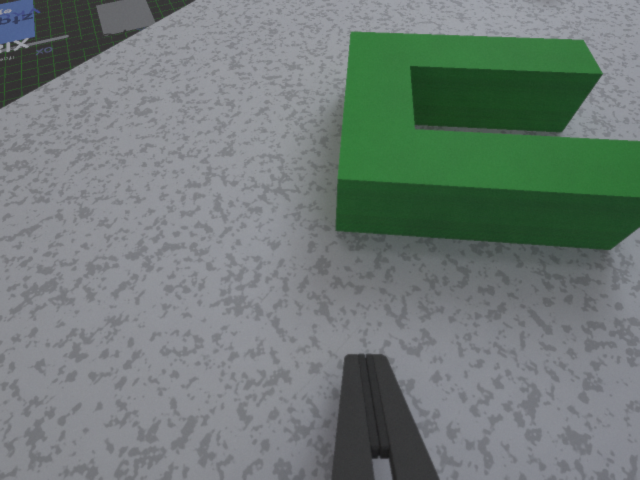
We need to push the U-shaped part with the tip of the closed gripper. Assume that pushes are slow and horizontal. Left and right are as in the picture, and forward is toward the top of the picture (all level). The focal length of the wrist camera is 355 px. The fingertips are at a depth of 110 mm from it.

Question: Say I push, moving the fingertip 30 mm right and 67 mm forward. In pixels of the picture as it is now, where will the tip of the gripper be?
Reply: [426, 192]

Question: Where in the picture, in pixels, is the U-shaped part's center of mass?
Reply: [451, 128]

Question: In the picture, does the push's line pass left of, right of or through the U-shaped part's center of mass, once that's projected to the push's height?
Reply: Through it

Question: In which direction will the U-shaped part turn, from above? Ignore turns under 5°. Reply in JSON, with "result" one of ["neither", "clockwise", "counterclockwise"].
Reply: {"result": "neither"}

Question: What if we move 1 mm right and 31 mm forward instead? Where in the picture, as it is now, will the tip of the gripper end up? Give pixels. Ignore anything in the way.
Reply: [360, 269]

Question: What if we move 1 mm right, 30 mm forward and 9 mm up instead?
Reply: [362, 260]
